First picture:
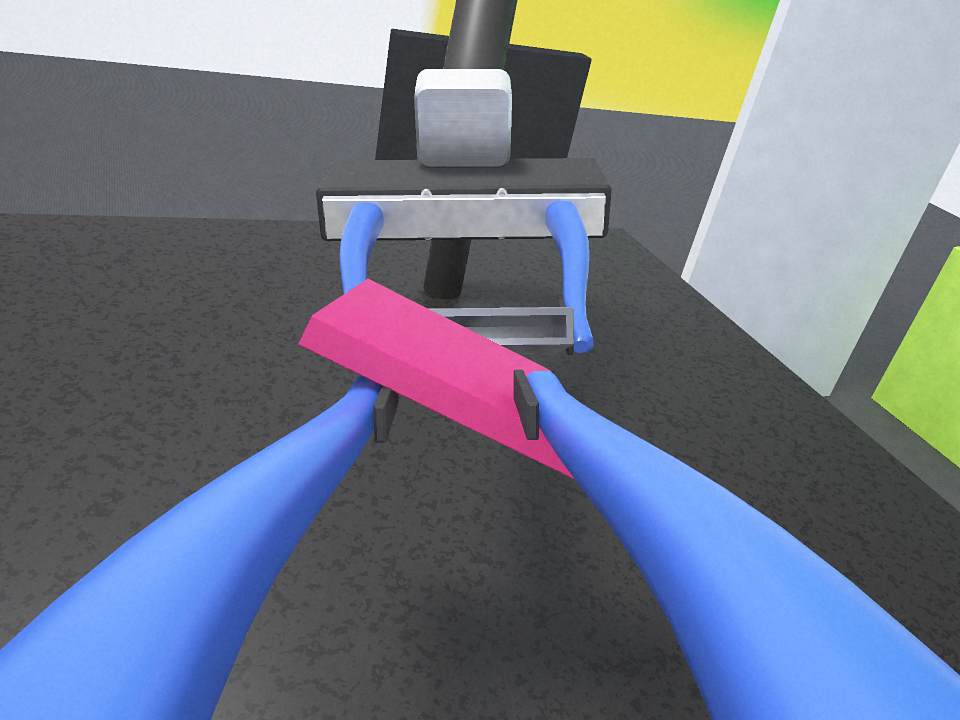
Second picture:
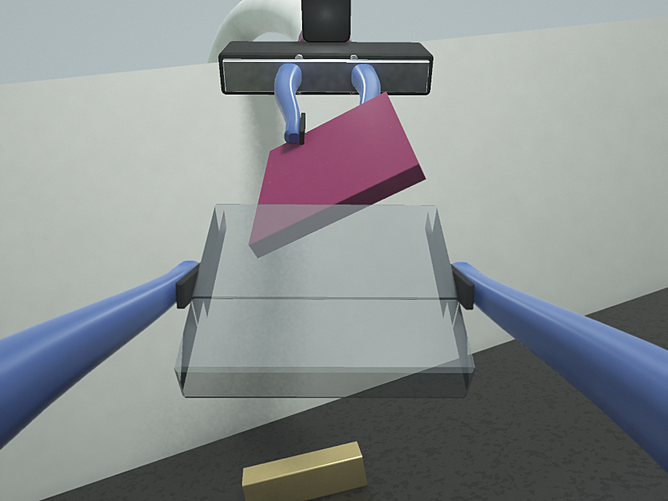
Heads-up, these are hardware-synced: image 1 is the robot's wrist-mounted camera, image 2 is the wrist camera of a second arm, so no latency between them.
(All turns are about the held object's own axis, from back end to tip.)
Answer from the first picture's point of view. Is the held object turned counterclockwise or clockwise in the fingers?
Clockwise
